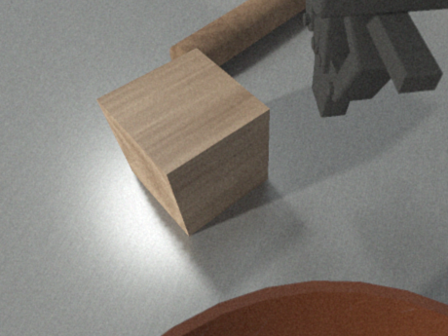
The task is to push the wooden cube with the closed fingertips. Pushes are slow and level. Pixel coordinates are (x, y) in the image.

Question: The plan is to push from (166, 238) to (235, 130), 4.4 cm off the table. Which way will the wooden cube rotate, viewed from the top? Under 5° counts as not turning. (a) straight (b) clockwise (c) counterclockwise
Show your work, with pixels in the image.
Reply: In the image, it goes mostly up.
The center of mass is at (192, 143). Projected to the push's height, it's at (186, 119).
The push's line passes right of the center of mass.
Pushing up, right of the center of mass, turns it counterclockwise.
Answer: c
